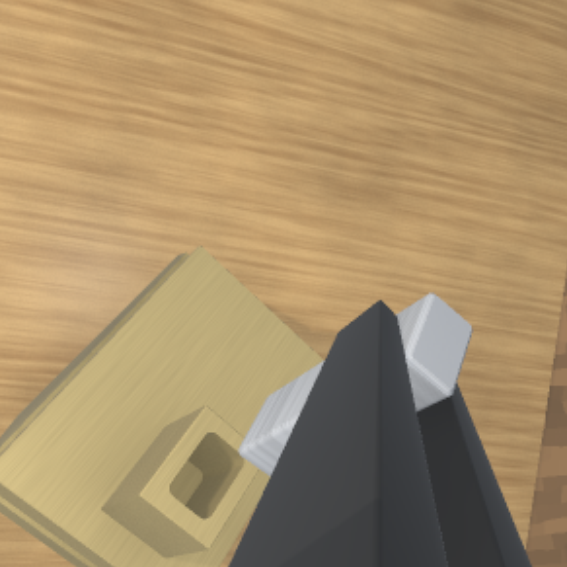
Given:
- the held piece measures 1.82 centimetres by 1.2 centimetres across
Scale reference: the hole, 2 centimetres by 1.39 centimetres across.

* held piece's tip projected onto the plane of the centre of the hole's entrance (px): [222, 456]
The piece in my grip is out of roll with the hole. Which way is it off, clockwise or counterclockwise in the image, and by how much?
Counterclockwise, by 4°.
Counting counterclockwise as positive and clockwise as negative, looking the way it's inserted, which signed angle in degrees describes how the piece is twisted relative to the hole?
4°
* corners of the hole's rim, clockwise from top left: [210, 428], [247, 459], [206, 523], [165, 490]
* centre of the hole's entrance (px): [208, 474]
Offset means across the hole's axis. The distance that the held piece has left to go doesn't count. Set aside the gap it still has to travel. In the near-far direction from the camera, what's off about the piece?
It's too far from the camera.
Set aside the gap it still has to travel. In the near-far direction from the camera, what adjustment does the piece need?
Move it nearer the camera.
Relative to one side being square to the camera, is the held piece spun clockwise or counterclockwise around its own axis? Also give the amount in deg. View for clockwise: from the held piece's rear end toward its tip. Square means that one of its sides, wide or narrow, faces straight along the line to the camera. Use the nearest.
counterclockwise, 30 degrees
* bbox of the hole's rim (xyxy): [165, 428, 247, 523]
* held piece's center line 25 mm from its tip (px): [327, 405]
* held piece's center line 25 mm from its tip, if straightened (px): [328, 414]
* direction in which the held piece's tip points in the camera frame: [-0.62, 0.43, 0.66]
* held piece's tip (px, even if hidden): [271, 436]
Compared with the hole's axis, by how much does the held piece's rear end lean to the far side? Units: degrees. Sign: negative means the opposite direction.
+1
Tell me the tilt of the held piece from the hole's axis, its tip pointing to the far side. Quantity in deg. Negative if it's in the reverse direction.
-1
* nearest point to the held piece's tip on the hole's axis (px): [257, 456]
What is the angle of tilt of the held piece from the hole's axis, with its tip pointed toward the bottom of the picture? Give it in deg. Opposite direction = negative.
+4
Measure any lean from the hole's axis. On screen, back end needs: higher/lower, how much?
Lower, 4°
